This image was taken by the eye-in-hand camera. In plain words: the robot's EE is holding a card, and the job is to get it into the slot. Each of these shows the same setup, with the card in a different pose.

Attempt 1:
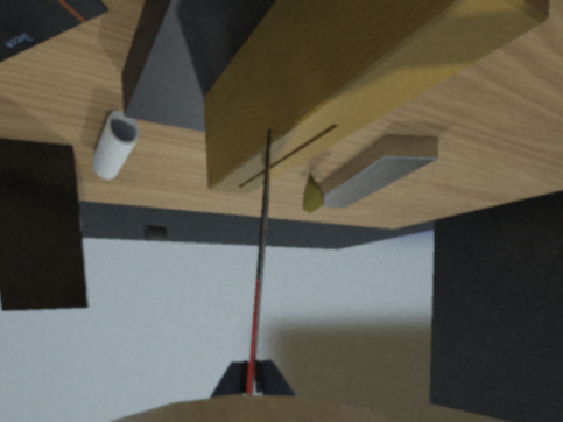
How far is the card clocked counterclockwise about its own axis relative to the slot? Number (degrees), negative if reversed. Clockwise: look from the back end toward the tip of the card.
33
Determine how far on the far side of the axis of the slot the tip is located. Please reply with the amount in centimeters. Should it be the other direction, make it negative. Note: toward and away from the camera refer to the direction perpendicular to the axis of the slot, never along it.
-0.13
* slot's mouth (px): (278, 162)

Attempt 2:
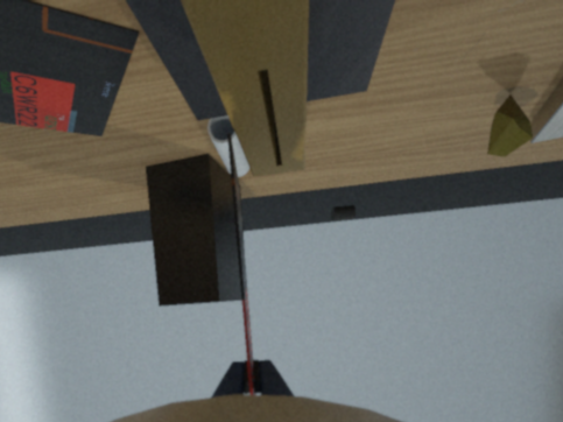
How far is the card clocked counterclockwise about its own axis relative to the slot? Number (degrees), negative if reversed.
-7
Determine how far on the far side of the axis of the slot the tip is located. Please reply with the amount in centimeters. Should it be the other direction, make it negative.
1.13
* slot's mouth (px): (273, 130)

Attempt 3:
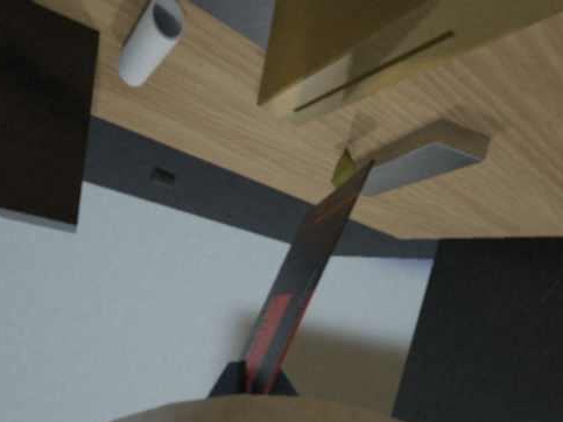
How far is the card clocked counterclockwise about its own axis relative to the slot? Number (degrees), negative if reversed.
23
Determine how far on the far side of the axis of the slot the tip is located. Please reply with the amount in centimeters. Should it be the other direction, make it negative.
2.06
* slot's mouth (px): (355, 80)

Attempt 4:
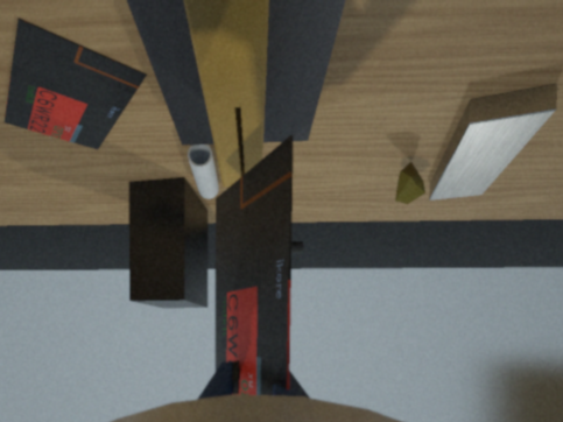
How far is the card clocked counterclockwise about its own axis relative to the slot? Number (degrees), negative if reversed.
-29
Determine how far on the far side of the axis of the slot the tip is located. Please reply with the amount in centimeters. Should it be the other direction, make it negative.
-2.28
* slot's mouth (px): (241, 150)

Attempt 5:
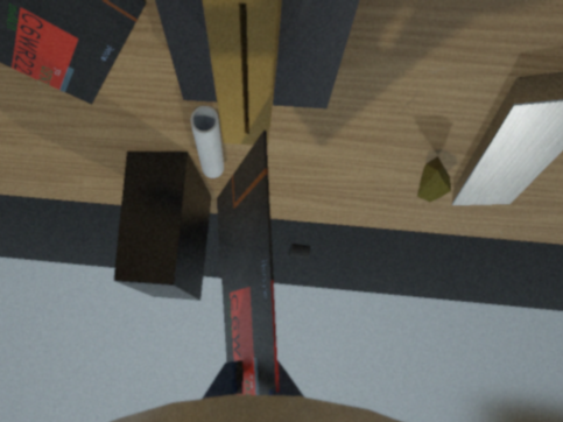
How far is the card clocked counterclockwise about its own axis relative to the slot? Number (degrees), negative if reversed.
-19
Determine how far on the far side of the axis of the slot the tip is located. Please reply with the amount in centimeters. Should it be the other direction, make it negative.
0.32
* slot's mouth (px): (245, 83)

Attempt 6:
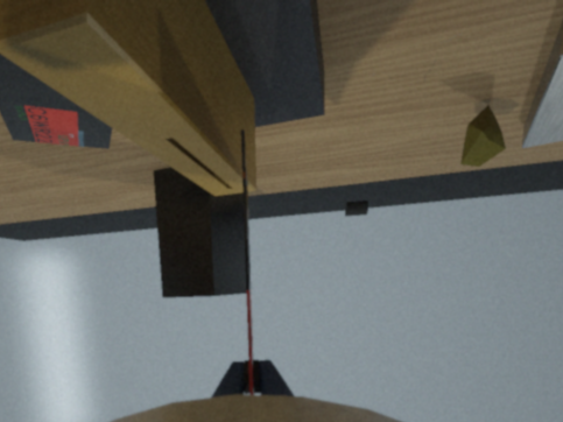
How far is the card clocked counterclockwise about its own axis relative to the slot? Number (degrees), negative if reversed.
-14
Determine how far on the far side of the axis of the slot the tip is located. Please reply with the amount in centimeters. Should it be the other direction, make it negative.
-0.60
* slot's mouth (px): (206, 168)

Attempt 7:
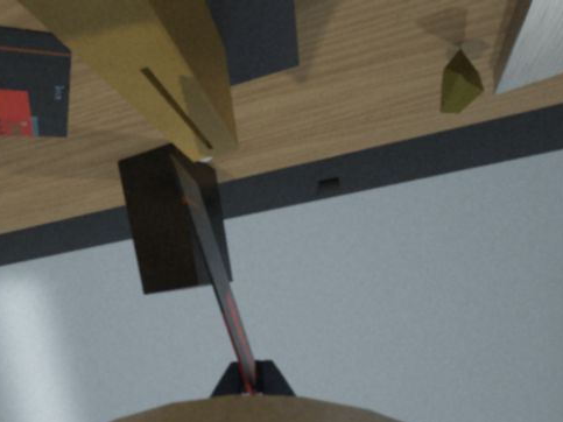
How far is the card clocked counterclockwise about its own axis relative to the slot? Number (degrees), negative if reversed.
-10
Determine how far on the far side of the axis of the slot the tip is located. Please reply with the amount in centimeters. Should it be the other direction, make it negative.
-0.09
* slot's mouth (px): (185, 118)

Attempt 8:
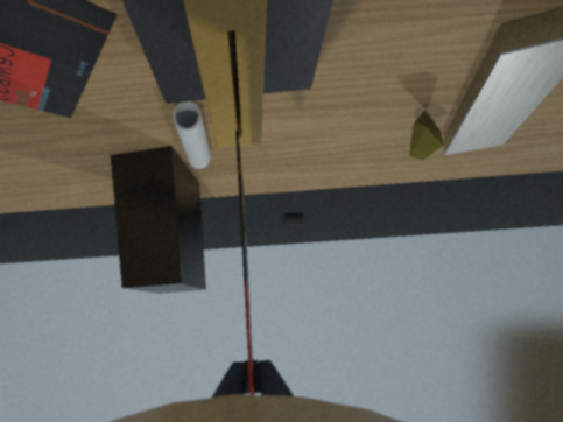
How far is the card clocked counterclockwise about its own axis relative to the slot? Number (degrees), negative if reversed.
0
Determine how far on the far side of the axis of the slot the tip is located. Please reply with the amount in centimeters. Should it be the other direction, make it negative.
0.00
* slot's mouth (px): (236, 95)
